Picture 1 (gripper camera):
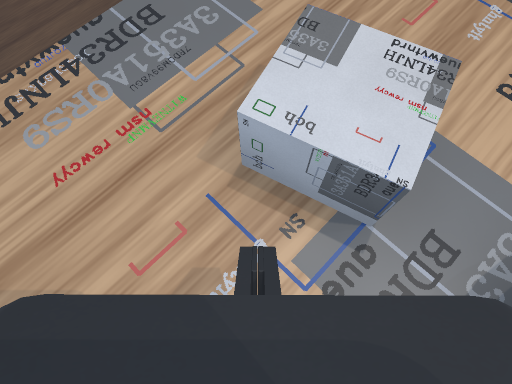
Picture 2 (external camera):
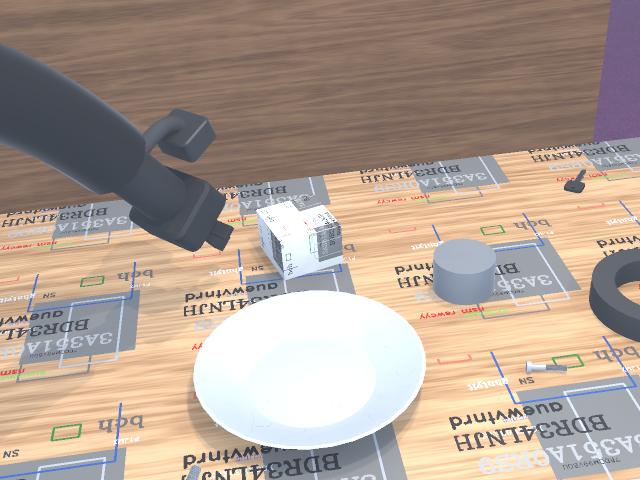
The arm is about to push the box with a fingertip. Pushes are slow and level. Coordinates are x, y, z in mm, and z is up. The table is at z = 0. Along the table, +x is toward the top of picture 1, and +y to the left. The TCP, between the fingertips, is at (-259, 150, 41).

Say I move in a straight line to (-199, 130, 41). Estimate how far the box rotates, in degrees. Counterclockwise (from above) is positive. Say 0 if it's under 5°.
-12

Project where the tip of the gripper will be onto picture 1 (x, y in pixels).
(307, 115)

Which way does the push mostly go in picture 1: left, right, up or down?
up
